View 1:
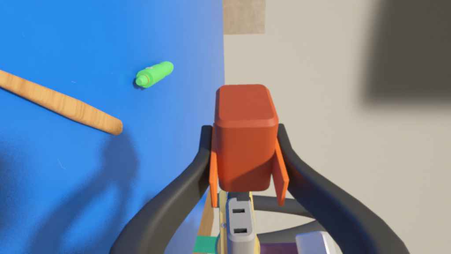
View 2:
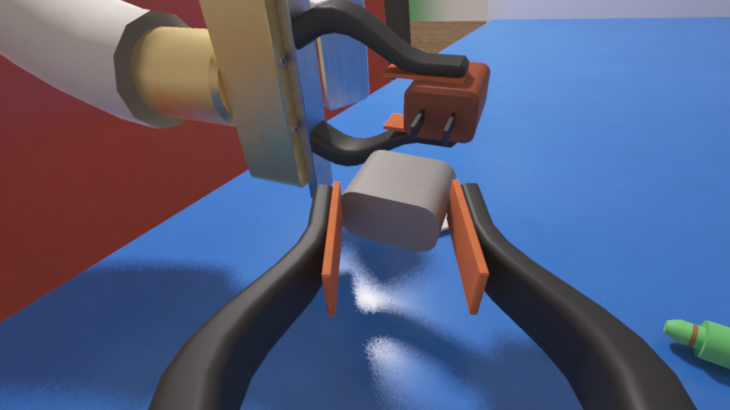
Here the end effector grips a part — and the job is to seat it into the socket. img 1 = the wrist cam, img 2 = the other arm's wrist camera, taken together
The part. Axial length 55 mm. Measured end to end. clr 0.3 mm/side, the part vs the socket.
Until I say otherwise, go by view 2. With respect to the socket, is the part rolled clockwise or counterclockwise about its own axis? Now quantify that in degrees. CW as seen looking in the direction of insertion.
Clockwise, 2°
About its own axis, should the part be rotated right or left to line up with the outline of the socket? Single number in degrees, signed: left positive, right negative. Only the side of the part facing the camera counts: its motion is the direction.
-2
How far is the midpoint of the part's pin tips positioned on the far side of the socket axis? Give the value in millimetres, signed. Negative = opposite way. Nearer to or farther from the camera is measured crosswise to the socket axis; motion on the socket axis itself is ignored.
-1.9
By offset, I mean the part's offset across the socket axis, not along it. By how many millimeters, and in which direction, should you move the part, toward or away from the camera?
1.9 mm away from the camera
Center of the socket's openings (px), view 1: [239, 220]
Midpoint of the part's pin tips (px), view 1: [242, 190]
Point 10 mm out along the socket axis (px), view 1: [239, 210]
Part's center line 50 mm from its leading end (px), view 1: [244, 111]
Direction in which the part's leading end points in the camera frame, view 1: [0.03, 0.80, 0.60]
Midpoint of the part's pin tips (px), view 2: [428, 136]
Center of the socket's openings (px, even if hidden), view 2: [403, 173]
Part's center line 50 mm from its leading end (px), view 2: [453, 87]
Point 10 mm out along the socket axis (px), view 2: [411, 158]
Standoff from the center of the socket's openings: 25.4 mm
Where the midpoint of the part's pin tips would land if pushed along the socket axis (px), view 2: [409, 171]
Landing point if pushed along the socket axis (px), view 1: [241, 217]
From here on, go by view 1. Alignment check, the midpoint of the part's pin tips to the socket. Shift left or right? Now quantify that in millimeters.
Left, 1.0 mm
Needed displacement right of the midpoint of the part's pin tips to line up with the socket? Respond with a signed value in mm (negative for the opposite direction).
-1.0
